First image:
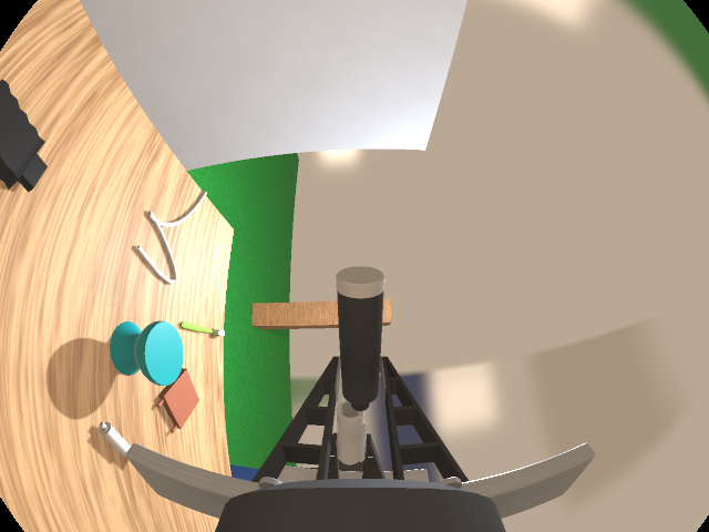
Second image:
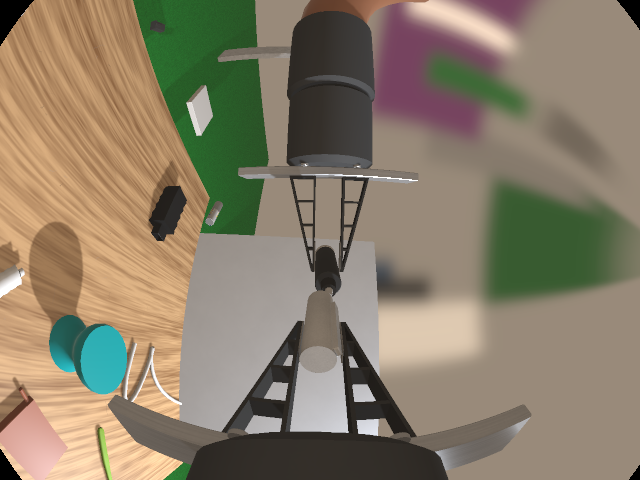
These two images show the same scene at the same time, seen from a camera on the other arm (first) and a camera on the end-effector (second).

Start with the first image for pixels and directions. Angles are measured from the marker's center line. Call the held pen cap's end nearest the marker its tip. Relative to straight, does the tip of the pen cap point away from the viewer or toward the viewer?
away
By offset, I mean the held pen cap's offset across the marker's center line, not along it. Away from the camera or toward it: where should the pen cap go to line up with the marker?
Toward it
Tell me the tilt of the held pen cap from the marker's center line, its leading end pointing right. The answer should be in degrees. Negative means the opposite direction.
2.0
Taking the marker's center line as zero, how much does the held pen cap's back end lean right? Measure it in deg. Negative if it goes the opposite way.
-2.0
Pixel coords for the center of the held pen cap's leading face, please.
(350, 409)
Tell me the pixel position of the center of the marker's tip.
(360, 411)
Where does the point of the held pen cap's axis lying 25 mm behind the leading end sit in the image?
(350, 434)
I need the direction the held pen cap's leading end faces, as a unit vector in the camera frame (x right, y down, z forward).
[0.03, -0.94, -0.35]
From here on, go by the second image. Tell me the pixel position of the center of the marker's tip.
(329, 295)
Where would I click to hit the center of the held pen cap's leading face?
(320, 301)
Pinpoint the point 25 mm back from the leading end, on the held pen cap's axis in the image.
(319, 324)
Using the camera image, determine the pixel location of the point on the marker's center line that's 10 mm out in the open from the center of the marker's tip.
(330, 304)
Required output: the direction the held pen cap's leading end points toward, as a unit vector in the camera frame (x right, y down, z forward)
[0.00, -0.26, 0.97]
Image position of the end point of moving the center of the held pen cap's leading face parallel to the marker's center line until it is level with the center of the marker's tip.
(320, 300)
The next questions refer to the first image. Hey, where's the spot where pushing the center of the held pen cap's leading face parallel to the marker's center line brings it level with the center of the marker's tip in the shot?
(350, 407)
